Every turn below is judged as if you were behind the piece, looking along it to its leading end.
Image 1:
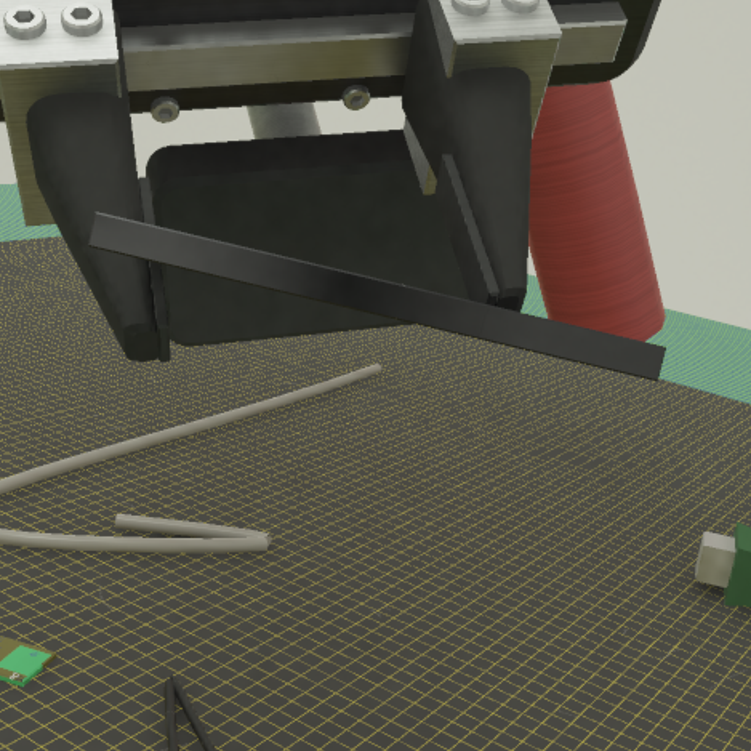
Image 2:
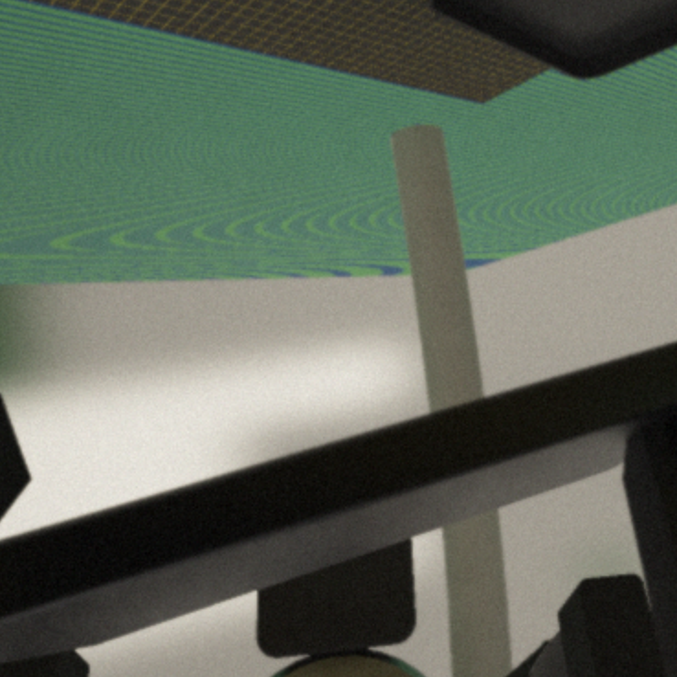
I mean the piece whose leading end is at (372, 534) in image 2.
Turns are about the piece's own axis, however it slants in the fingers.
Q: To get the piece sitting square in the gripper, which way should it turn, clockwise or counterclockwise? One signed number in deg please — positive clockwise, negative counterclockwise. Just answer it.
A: 19
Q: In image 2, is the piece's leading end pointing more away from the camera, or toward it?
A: Away
